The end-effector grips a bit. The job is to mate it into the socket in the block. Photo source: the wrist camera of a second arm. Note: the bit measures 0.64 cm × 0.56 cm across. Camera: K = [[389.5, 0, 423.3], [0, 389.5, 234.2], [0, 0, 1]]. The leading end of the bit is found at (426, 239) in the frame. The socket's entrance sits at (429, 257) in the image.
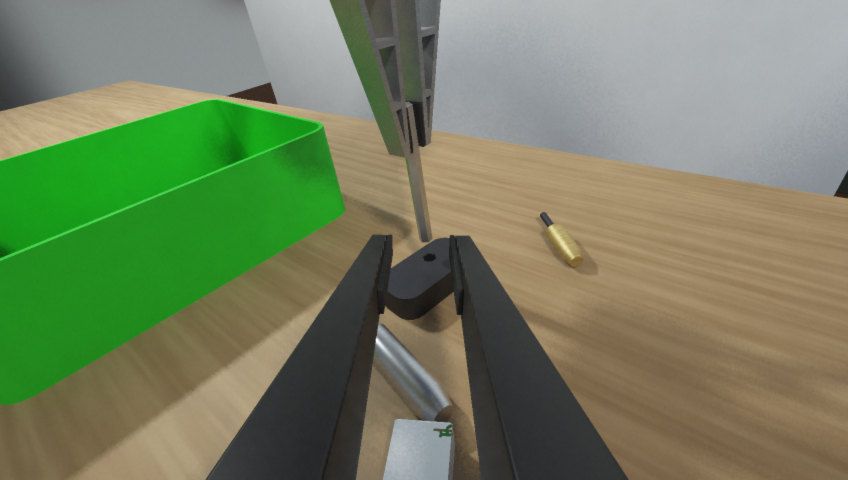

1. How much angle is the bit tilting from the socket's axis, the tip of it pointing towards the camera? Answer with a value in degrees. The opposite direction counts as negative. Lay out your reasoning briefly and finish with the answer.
If it were straight, the bit would be seen about 55° from end-on
It's seen about 53° from end-on
Its back end leans 55 - 53 = 2° nearer to the camera, so its tip points further from the camera
Final answer: -2
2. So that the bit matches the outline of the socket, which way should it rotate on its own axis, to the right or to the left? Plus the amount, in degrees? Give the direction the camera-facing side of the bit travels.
Hard to tell from this view: probably between 31 deg left and 2 deg left. I'd look again from closer, or from another side.
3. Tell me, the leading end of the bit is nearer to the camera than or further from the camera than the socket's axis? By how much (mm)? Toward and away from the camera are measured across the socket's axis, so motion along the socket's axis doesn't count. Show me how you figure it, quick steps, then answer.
Tip at (426, 239), socket at (429, 257)
Gap along the axis ≈ 10.4 mm
Pushed straight in, it lands at (428, 256)
Its miss has a component of 0.8 px further from the camera
Scale that way ≈ 1.24 px/mm
Offset = 0.8 / 1.24 = 0.6 mm
Final answer: 0.6 mm further
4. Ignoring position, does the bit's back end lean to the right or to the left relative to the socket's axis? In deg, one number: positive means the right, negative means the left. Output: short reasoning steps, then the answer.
Tip at (426, 239)
30 mm back along its center line: (417, 185)
If it were straight, that would be at (418, 183)
The difference has a component of 1.4 px to the left
At about 2.29 px/mm, that's 1.4 / 2.29 = 0.6 mm
Its back end leans asin(0.6 / 30) = 1° that way, so its tip points to the right
Final answer: -1
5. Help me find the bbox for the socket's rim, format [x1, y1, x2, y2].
[423, 253, 435, 261]
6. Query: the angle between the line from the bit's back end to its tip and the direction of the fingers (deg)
4
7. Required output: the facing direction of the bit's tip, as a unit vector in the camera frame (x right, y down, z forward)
[0.13, 0.80, 0.59]
